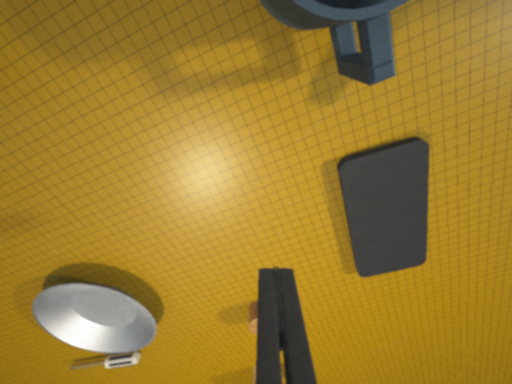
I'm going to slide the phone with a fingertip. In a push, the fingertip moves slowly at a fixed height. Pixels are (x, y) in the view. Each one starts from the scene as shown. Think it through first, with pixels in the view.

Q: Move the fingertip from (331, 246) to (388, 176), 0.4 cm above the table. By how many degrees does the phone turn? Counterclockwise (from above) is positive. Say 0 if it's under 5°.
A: Center of mass: (386, 217)
Looking along the push, its line passes 2.8 cm left of the center of mass.
Pushing on the left turns it clockwise.
Answer: -28

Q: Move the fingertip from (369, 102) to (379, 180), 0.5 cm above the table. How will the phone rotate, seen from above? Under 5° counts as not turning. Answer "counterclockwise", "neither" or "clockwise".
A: Center of mass: (386, 217)
Looking along the push, its line passes 0.1 cm right of the center of mass.
That leaves almost no lever to turn it.
Answer: neither

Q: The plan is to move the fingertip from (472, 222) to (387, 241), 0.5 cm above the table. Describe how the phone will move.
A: Center of mass: (386, 217)
Looking along the push, its line passes 3.2 cm left of the center of mass.
Pushing on the left turns it clockwise.
Answer: It slides, and turns clockwise by about 25° (seen from above).

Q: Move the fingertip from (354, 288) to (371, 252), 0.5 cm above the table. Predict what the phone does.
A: Center of mass: (386, 217)
Looking along the push, its line passes 0.2 cm right of the center of mass.
That leaves almost no lever to turn it.
Answer: It slides along with almost no turn.

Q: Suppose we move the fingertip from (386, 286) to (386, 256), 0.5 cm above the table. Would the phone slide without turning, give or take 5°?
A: Center of mass: (386, 217)
Looking along the push, its line passes 0.1 cm right of the center of mass.
That leaves almost no lever to turn it.
Answer: Yes.
